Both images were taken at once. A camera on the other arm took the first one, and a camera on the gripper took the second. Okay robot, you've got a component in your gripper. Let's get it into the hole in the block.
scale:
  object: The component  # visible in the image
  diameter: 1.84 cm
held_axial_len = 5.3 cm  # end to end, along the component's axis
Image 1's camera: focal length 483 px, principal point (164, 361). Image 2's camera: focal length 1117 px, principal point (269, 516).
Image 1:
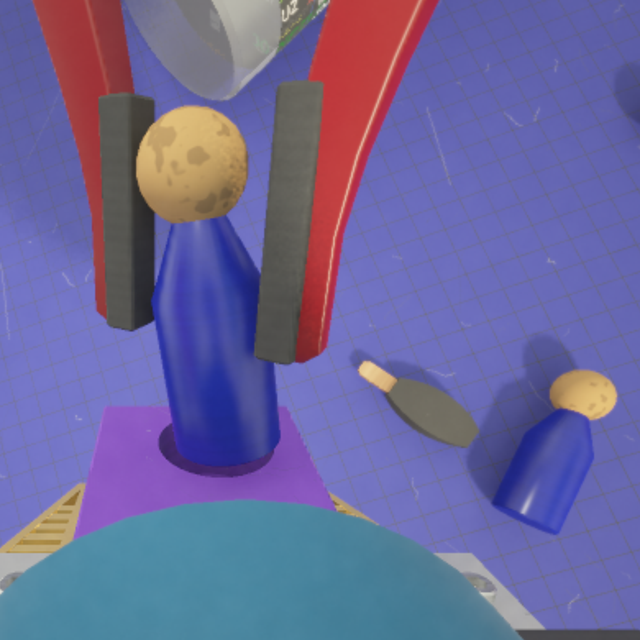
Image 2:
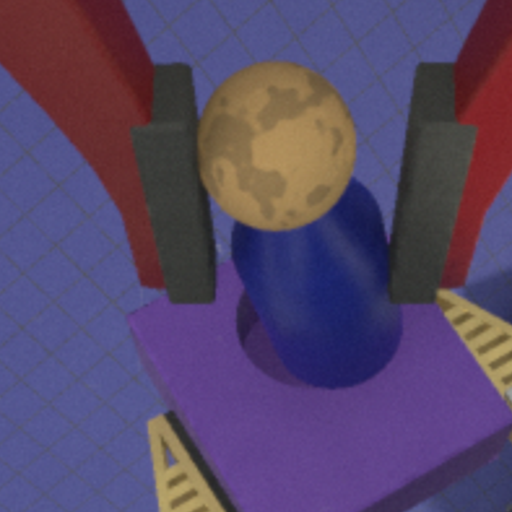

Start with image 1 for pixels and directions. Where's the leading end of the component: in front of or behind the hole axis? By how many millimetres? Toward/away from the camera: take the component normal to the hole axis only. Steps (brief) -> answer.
Image 1: leading end at (227, 440), hole at (215, 442)
Image 2: leading end at (338, 329), hole at (310, 318)
Let g be the gap along the axis, d the offset away from image 1's camera, and s the offset to the right in image 1
s ≈ 2.2 mm
In image 1 it looks 0.5 mm out along the axis: 0.84 g + 0.54 d - 0.01 s = 0.5
In image 2 it looks -1.4 mm out along the axis: 0.44 g + 0.82 d + 0.37 s = -1.4
Solving: g = 3.6 mm, d = -4.6 mm
=> in front, 4.6 mm
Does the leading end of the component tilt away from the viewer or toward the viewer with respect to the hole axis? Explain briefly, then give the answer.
If it were straight, the component would be seen about 58° from end-on
It's seen about 61° from end-on
Its back end leans 61 - 58 = 3° away from the viewer, so its leading end points toward the viewer
=> toward
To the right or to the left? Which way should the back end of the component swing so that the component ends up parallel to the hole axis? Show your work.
Leading end at (227, 440)
50 mm back along its center line: (187, 133)
If it were straight, that would be at (246, 126)
The difference has a component of 59.7 px to the left
At about 7.18 px/mm, that's 59.7 / 7.18 = 8.3 mm
Its back end leans asin(8.3 / 50) = 10° that way, so its leading end points to the right
=> right
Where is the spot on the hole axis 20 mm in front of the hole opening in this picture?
(220, 343)
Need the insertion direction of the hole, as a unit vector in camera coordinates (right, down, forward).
[0.00, 0.92, 0.40]
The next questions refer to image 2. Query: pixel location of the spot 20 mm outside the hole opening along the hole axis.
(312, 249)
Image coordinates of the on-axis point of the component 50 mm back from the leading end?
(266, 120)
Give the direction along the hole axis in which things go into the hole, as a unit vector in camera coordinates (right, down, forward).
[0.03, 0.27, 0.96]
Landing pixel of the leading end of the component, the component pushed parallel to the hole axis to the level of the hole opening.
(337, 340)
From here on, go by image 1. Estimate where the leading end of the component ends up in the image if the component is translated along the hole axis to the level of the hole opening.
(226, 457)
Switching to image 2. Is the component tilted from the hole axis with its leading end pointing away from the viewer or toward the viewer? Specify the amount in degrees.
away, 1°
